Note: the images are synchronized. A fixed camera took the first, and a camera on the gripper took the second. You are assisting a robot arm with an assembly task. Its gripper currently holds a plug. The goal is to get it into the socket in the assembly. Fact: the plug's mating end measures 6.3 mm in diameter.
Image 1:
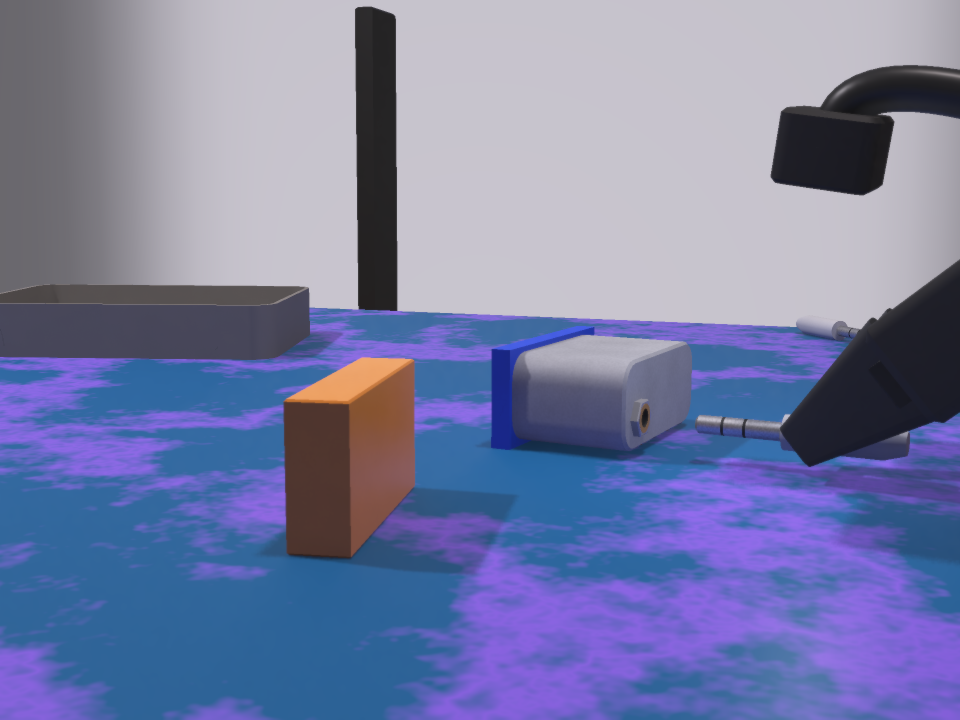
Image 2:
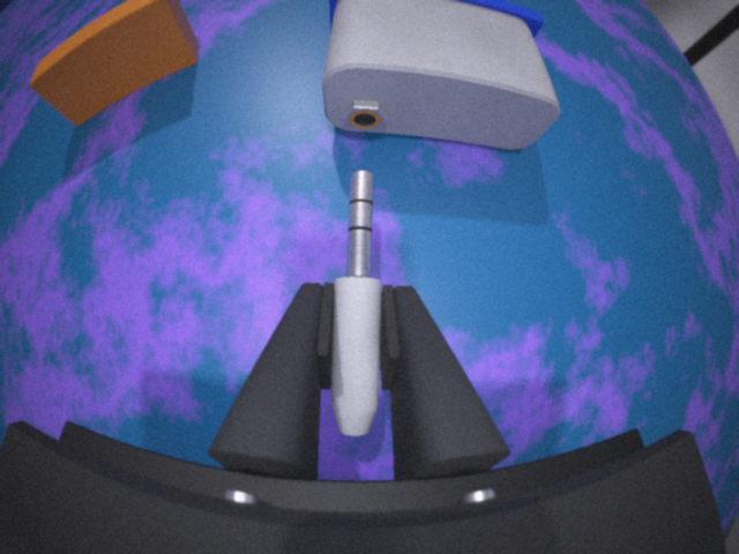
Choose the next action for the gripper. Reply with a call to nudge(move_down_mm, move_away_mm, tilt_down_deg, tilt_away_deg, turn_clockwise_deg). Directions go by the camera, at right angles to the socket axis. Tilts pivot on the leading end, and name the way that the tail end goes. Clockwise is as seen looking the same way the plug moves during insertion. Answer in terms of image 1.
nudge(-0.1, 0.0, 0, 0, 0)
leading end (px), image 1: x=697, y=423
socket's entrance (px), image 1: x=644, y=418
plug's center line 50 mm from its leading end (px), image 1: x=846, y=438
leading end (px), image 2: x=362, y=173
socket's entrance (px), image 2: x=364, y=119
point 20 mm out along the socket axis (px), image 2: x=362, y=177
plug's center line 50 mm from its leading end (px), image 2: x=355, y=359
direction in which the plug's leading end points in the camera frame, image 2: [0.03, -0.99, 0.14]
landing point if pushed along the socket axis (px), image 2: x=364, y=120
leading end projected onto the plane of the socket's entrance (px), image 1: x=644, y=418

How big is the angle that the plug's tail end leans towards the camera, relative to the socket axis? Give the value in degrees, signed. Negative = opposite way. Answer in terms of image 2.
0

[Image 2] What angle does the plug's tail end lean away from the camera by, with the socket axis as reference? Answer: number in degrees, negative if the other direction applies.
0
